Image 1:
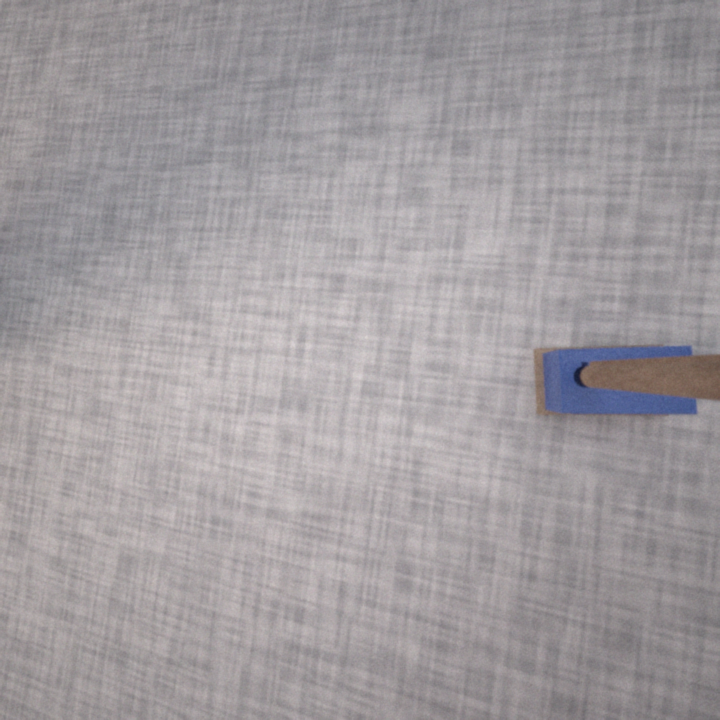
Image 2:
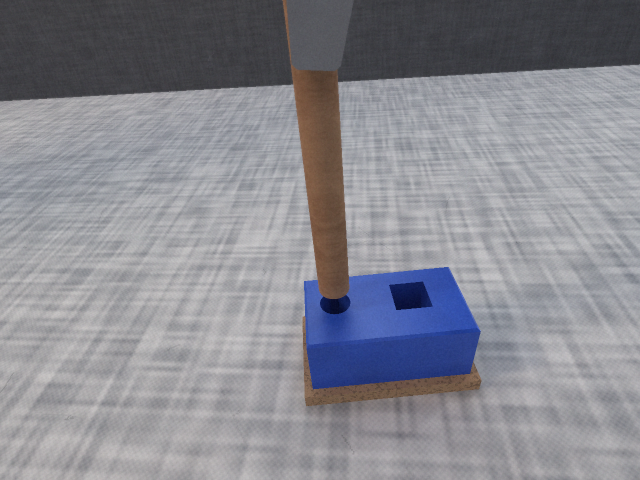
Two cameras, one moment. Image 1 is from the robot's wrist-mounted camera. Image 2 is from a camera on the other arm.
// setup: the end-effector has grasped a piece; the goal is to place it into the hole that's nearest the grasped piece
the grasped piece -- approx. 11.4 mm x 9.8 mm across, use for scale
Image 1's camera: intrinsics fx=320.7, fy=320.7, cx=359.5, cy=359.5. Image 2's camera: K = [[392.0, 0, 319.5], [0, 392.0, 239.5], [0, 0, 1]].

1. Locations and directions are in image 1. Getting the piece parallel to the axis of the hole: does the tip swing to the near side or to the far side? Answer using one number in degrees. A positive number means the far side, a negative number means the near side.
-1

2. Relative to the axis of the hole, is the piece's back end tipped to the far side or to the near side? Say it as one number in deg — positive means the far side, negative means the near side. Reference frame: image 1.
-1

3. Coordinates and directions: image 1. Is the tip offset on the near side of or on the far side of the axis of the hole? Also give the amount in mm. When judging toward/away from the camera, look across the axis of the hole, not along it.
0.0 mm

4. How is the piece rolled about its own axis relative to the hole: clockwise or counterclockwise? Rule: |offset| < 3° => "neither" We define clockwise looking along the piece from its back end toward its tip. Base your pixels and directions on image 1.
neither
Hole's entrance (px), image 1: (585, 376)
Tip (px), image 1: (593, 376)
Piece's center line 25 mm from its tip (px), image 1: (627, 377)
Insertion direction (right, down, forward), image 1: [0.20, 0.06, 0.98]
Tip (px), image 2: (334, 288)
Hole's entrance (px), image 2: (335, 302)
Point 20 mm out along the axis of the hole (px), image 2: (331, 256)
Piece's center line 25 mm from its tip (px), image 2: (328, 226)
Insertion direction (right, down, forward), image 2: [0.08, 0.80, 0.60]
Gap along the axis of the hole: 6.5 mm
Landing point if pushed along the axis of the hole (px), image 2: (335, 302)
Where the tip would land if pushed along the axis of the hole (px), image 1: (585, 376)

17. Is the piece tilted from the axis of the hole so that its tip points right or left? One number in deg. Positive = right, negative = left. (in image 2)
0
